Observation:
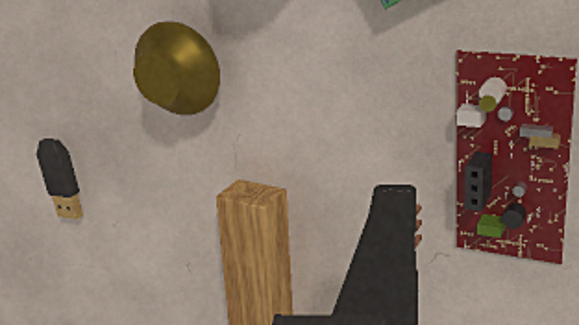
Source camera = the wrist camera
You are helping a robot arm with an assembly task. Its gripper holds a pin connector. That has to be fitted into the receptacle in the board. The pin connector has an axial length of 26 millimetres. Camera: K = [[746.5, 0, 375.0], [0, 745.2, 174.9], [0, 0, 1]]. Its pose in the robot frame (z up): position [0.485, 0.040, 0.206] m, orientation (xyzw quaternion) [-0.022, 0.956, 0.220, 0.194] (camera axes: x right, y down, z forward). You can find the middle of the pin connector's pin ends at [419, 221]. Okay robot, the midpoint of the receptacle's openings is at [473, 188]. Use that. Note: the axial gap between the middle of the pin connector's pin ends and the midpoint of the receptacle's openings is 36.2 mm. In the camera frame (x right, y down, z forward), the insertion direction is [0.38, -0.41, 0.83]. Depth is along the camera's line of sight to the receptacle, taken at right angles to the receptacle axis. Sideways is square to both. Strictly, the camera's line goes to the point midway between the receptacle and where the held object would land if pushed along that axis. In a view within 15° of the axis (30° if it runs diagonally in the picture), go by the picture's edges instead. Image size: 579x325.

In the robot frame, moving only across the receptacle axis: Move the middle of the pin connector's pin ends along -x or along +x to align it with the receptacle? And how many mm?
6.4 mm -x

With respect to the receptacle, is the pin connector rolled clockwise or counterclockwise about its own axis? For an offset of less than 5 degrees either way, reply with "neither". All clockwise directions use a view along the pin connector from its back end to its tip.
neither

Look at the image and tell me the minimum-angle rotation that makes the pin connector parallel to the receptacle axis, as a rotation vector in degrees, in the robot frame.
[1, 0, 0]

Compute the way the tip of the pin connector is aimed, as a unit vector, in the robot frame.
[0.00, -0.01, -1.00]

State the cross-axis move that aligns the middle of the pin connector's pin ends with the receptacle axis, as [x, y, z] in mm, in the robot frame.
[-6.4, 5.5, 0.0]

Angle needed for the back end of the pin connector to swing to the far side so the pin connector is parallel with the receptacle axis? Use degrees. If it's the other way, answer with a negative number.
0

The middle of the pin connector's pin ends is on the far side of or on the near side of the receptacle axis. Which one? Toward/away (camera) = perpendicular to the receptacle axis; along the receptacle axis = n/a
Near side

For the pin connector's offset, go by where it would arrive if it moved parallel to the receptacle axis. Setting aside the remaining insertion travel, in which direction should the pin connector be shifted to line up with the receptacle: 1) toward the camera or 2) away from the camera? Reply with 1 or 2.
2

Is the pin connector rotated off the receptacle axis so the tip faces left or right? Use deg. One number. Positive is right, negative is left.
0

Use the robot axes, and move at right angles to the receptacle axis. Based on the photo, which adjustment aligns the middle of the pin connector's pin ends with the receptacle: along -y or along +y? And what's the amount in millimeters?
5.5 mm +y

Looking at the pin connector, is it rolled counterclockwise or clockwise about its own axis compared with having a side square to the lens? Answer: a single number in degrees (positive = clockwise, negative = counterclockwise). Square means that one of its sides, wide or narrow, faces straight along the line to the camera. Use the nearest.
-31

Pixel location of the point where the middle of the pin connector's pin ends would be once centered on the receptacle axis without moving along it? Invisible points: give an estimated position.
[440, 241]

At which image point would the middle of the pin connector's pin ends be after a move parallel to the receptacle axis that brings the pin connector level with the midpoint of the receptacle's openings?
[455, 171]
